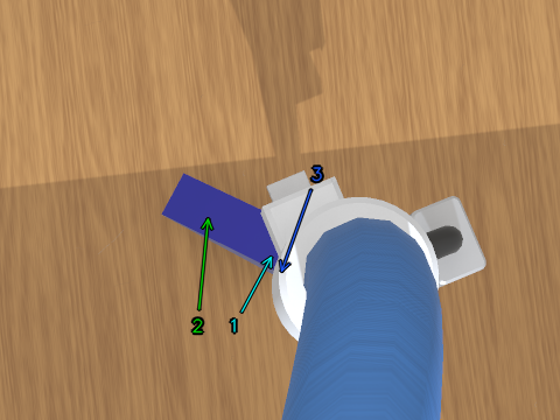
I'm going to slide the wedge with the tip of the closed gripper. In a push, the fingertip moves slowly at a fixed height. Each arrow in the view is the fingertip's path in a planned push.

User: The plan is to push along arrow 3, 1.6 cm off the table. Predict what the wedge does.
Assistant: It slides, and turns clockwise by about 35° (seen from above).
